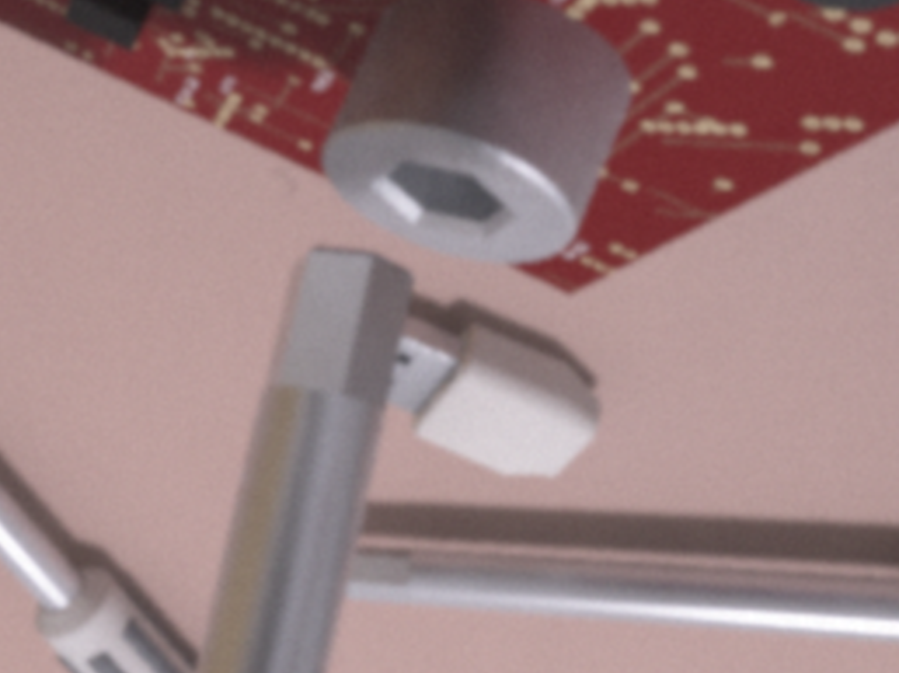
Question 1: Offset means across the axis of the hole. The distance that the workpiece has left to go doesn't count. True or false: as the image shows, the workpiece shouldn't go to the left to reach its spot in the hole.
True
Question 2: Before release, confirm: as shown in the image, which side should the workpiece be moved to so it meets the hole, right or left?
Right
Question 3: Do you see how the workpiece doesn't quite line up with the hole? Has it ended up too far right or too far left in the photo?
It's ended up too far left.
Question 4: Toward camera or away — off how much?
5 mm toward the camera.
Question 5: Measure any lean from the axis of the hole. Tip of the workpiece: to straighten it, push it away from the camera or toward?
Away
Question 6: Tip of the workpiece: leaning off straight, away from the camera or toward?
Toward
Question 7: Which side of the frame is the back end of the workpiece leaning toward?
Right
